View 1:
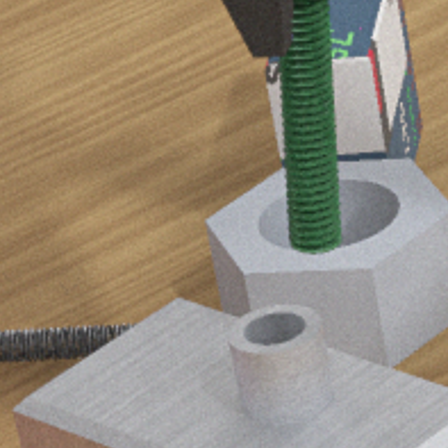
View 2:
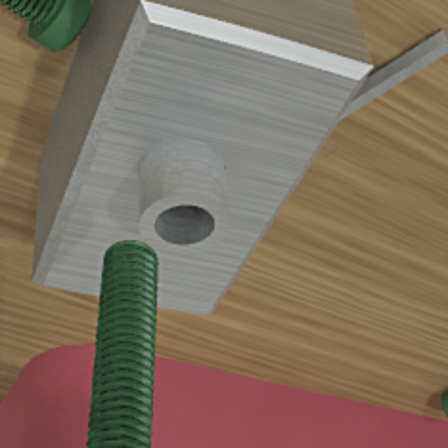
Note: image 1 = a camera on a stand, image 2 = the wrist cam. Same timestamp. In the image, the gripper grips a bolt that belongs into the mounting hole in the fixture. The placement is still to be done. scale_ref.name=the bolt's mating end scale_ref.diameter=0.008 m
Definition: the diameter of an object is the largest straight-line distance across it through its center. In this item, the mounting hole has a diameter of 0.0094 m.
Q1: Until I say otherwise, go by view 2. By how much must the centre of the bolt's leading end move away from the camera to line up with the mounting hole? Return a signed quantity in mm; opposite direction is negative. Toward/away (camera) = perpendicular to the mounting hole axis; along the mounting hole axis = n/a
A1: +5.0

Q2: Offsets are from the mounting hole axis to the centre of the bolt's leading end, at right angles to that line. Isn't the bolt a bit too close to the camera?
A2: Yes

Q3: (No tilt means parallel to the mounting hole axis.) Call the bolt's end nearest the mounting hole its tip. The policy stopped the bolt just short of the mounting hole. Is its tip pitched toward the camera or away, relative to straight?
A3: Its tip is pitched away from the camera.

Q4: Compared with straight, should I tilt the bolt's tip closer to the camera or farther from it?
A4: Closer to the camera.

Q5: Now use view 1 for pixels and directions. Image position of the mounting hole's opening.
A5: (274, 328)

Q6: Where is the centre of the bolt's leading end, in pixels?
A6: (315, 242)

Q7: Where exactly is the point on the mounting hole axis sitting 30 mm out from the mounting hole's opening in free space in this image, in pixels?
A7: (240, 148)

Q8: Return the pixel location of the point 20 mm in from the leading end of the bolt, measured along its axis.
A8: (308, 119)

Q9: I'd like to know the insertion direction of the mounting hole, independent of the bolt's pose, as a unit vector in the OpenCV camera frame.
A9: [0.17, 0.84, 0.52]

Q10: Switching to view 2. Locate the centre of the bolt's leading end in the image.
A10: (130, 258)

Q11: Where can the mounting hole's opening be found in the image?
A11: (184, 225)

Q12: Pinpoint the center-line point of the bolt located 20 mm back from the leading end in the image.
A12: (123, 369)

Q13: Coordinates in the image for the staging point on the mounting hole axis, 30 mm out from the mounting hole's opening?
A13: (194, 393)

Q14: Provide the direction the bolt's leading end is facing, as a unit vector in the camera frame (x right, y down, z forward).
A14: [0.05, -0.73, 0.68]

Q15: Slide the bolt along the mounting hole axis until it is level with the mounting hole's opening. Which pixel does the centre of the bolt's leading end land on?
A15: (130, 205)

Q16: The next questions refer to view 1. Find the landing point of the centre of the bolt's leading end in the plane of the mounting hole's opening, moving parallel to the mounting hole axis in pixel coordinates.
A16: (326, 302)

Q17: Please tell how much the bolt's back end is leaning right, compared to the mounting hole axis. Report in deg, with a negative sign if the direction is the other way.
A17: +6
